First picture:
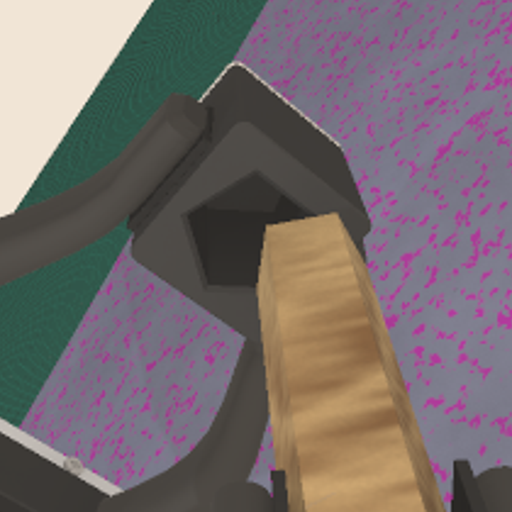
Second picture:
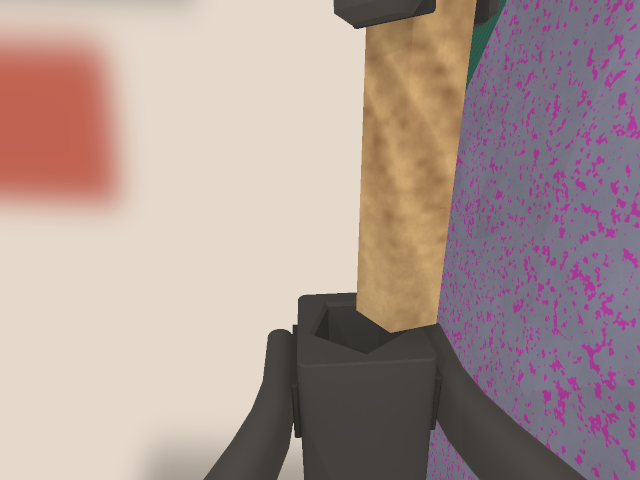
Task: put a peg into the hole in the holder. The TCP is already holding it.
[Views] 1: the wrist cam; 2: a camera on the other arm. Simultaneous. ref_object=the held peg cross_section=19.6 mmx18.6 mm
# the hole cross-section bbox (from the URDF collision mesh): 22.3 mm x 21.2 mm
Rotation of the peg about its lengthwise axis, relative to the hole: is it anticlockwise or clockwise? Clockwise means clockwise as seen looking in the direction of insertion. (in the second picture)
Clockwise

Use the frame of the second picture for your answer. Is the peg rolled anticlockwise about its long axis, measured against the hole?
No

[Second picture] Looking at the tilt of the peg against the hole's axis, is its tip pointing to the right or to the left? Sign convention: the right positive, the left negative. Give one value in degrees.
-1.6

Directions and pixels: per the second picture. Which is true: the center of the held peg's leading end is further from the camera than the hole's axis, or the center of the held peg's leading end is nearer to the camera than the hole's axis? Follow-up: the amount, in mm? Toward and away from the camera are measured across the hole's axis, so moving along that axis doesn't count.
5.2 mm further

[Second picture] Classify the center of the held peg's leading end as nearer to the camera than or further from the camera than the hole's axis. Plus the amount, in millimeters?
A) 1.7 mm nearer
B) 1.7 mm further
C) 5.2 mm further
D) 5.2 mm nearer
C

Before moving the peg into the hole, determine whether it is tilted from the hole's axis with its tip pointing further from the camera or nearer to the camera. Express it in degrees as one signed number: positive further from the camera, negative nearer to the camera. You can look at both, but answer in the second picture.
1.2

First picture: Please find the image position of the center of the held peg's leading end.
[309, 262]

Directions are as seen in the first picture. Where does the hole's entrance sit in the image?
[251, 239]

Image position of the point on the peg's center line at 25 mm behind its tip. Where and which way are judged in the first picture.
[325, 339]

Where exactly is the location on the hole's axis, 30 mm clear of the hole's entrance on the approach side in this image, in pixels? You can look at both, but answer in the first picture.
[261, 326]

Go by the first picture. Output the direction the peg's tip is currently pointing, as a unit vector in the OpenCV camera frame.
[-0.08, -0.49, 0.87]

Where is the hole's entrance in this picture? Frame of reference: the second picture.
[358, 321]

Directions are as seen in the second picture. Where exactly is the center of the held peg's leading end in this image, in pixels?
[396, 310]

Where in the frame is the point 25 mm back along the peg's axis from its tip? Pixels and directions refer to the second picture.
[404, 216]

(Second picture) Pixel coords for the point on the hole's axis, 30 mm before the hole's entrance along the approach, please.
[359, 203]

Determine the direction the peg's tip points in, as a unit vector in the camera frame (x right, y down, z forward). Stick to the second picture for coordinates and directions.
[0.00, 0.93, 0.37]

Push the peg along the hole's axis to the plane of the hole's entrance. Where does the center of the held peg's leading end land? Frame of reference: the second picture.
[396, 312]

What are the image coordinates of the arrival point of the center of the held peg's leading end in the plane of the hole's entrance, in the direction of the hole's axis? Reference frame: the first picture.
[308, 260]
